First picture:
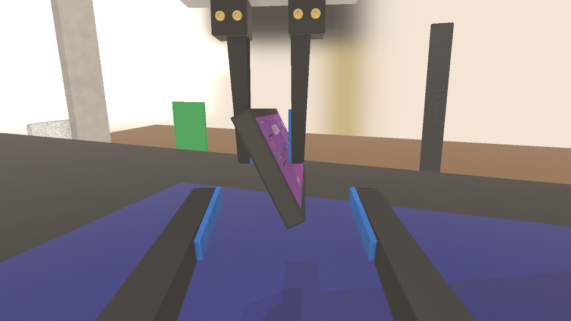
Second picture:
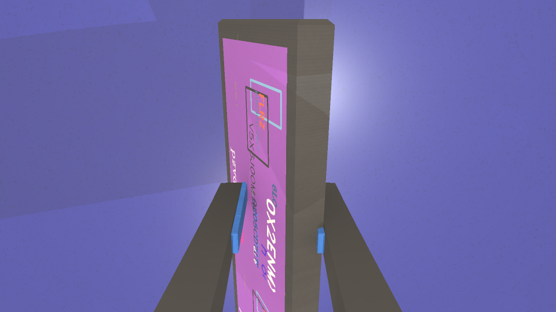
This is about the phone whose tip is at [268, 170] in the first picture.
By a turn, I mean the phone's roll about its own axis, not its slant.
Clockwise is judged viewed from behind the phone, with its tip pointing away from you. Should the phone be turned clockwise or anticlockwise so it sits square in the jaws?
Anticlockwise
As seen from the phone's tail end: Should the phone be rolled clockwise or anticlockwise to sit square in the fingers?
Anticlockwise
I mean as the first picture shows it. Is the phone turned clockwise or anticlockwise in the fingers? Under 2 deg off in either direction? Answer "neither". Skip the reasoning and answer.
Anticlockwise
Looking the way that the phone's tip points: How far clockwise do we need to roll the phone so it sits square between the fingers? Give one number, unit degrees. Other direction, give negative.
-26
